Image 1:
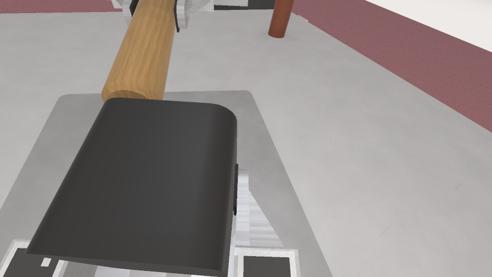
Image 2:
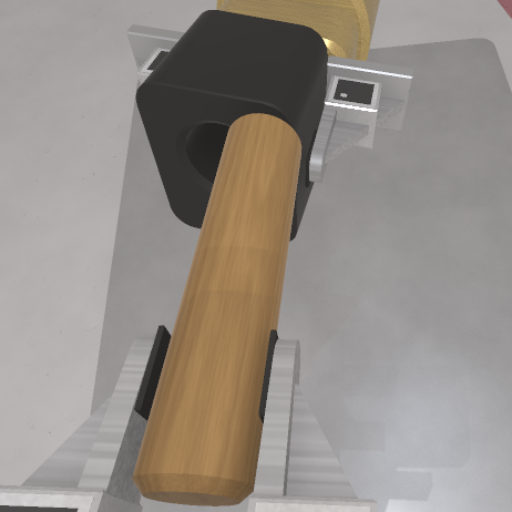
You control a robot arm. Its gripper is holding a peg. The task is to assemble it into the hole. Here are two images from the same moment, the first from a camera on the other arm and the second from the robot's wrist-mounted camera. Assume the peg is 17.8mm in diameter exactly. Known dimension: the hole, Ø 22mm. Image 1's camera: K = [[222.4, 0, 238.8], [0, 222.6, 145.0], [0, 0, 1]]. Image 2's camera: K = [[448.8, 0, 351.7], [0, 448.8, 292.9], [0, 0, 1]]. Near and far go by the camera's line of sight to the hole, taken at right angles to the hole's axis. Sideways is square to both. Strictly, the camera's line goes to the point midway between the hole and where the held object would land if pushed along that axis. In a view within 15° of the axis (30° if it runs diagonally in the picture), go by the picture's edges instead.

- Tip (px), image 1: (131, 107)
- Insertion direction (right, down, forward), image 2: [0.17, -0.80, 0.58]
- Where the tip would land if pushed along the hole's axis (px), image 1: (128, 114)
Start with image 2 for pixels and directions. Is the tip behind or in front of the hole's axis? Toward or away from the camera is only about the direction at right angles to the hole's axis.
In front
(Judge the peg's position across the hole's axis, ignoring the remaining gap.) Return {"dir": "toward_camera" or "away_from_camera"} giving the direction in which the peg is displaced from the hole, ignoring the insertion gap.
{"dir": "toward_camera"}
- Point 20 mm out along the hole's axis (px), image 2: (195, 214)
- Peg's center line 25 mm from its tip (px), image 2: (250, 217)
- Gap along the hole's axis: 3 mm
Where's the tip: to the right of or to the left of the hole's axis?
Right
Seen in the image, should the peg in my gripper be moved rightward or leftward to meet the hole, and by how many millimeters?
Leftward, 7 mm
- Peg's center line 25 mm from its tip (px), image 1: (144, 59)
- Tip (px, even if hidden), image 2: (265, 140)
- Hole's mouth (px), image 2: (223, 163)
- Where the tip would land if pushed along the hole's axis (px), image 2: (269, 132)
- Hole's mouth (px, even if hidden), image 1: (180, 140)
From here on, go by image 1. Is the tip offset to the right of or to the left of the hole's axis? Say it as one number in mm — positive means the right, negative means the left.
-18
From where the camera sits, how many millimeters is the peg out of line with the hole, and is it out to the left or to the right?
18 mm, to the left
